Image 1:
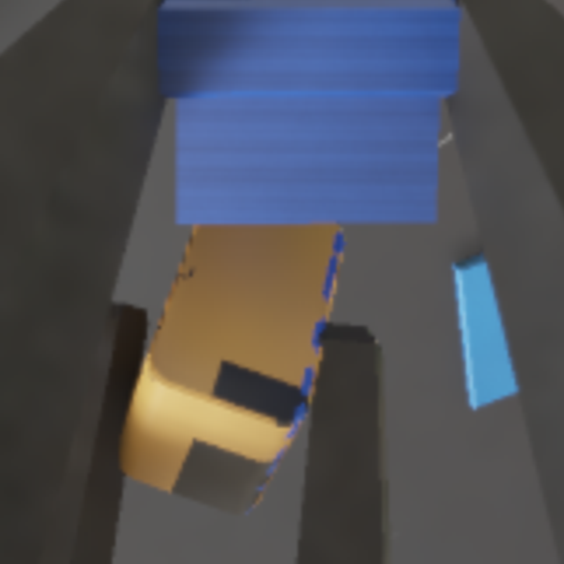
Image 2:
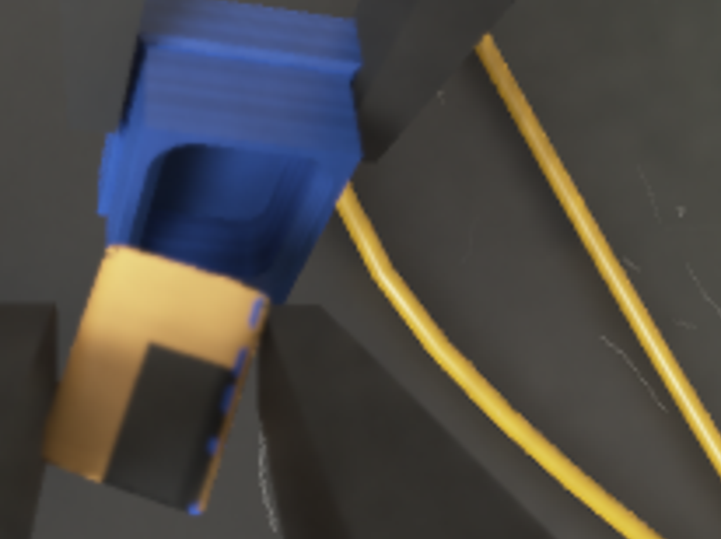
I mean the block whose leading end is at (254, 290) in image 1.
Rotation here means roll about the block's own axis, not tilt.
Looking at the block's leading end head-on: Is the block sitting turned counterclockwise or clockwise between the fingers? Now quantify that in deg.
4° clockwise
